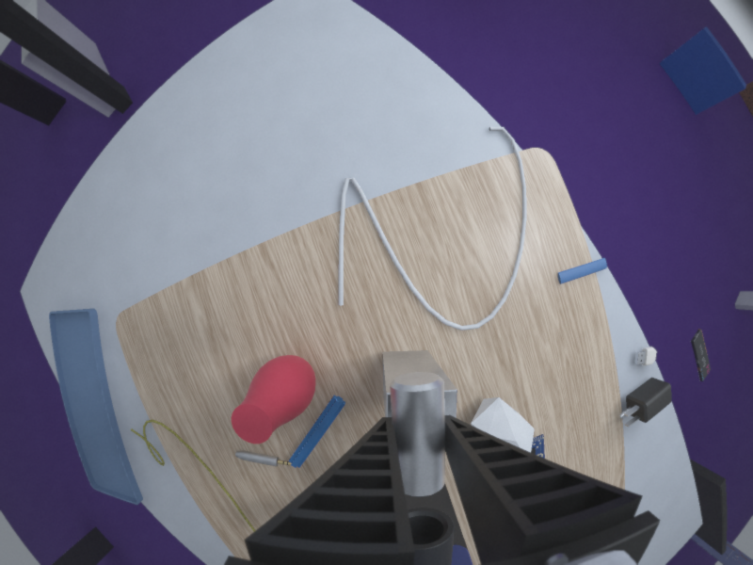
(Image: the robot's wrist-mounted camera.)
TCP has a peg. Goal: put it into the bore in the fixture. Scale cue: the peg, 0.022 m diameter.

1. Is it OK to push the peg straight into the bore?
Yes. It's lined up and straight, so push it straight in.
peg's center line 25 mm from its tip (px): [419, 439]
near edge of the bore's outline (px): [421, 541]
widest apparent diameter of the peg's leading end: 40 px
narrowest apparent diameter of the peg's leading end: 22 px
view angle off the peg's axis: 54°
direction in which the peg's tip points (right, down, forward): [0.07, 1.00, -0.01]
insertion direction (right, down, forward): [0.07, 1.00, 0.00]

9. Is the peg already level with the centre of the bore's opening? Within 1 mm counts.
no
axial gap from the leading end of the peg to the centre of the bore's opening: 28 mm
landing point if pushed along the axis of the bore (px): [420, 526]
